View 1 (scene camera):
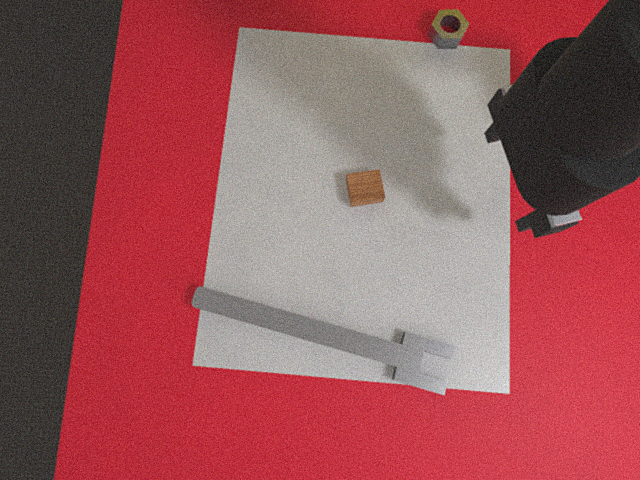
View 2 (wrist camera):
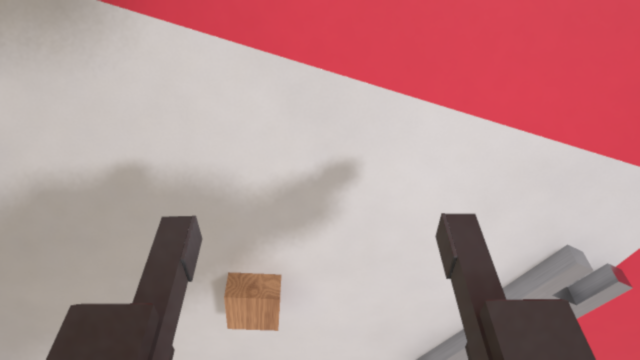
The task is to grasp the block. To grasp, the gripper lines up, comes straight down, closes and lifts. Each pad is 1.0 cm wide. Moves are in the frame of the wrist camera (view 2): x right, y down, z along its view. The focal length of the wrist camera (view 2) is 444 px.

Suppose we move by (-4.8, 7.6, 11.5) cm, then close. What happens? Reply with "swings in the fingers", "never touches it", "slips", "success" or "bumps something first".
never touches it

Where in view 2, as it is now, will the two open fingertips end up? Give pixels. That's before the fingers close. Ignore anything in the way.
(169, 342) and (296, 340)

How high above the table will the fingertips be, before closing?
1.6 cm

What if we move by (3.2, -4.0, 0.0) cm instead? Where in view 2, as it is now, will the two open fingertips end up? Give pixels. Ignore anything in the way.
(309, 91) and (547, 89)

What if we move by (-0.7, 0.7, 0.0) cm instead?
(174, 251) and (412, 249)

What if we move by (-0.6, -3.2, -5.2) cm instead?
(84, 77) and (480, 73)

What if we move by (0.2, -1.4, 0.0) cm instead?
(207, 179) and (445, 176)
